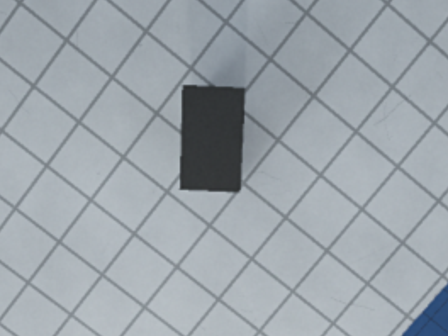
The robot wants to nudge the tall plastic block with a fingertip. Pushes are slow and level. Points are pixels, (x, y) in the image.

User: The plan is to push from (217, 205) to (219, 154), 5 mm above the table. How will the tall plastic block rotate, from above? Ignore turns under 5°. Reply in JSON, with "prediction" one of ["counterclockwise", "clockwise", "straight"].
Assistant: {"prediction": "straight"}
